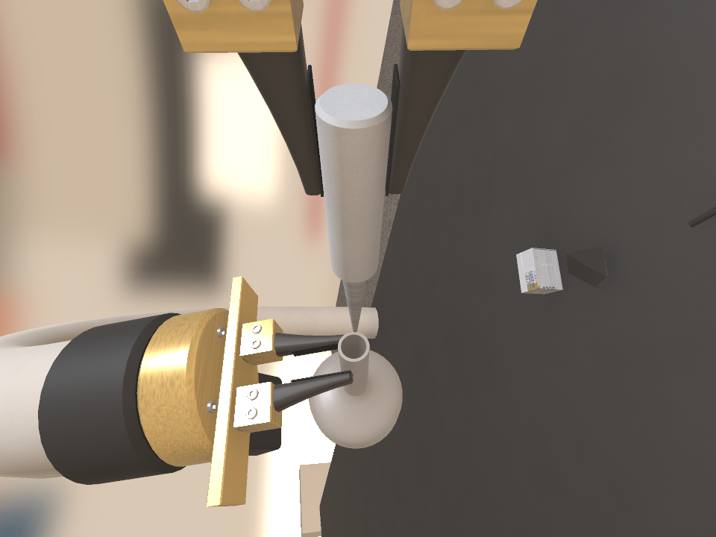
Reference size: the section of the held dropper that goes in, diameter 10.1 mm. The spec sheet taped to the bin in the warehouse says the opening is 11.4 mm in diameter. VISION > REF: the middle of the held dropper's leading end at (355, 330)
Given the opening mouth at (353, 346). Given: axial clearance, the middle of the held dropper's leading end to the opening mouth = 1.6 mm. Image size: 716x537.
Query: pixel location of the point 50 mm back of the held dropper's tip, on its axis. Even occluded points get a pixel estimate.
(354, 267)
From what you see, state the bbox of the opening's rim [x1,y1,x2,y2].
[340, 334, 366, 358]
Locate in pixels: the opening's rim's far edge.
(353, 334)
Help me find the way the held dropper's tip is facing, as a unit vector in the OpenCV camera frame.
[0.00, 0.57, 0.82]
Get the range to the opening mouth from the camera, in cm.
15.6 cm
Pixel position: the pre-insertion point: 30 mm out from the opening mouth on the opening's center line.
(352, 314)
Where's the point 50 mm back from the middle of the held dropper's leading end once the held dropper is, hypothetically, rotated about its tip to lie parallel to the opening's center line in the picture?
(353, 265)
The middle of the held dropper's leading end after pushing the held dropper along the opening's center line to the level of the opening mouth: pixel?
(355, 331)
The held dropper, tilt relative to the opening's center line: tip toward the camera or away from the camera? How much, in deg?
Away, 1 degree
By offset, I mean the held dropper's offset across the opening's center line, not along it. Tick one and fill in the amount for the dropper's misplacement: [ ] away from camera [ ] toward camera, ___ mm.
Away from camera, 7 mm
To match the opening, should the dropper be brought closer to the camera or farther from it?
Closer
